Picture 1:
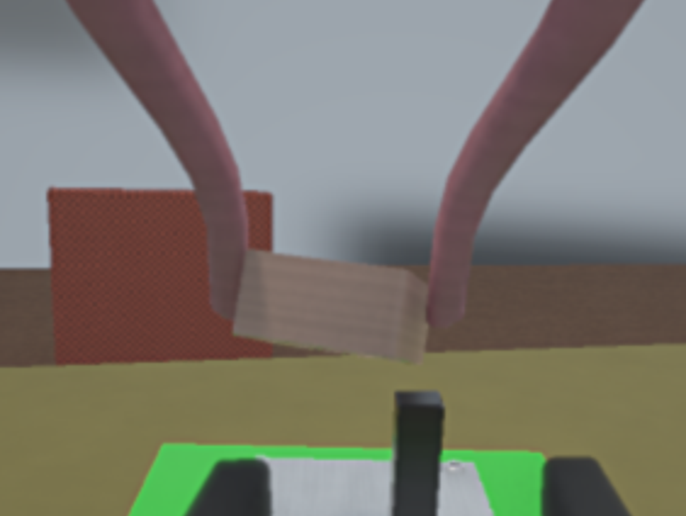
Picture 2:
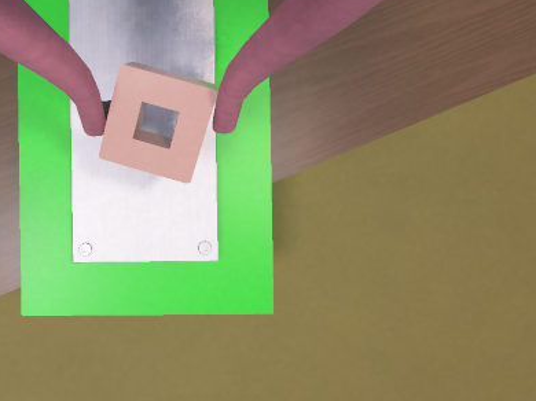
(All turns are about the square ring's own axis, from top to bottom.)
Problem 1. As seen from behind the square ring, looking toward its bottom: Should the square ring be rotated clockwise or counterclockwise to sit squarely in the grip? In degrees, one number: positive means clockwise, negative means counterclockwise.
-16
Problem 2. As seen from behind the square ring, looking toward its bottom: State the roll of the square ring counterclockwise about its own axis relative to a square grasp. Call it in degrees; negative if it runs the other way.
-16
